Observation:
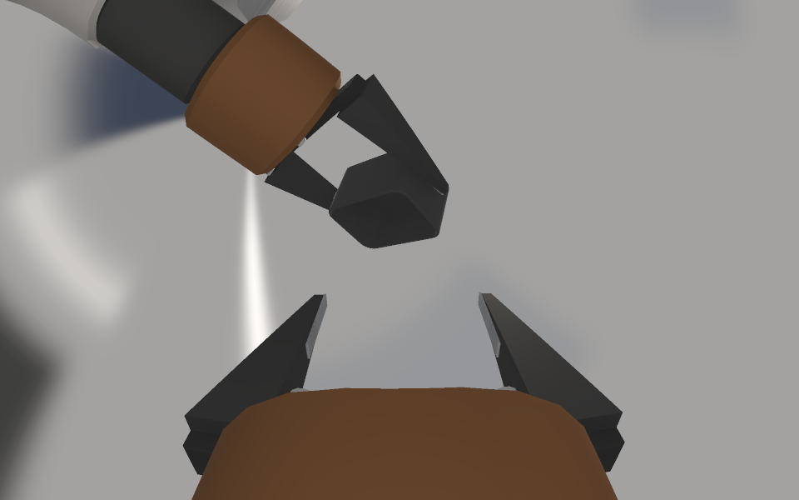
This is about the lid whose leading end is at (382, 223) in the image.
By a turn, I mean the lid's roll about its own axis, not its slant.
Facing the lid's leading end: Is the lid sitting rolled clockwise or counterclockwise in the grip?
clockwise

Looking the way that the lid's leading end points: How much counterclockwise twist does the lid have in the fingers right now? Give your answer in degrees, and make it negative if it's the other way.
11
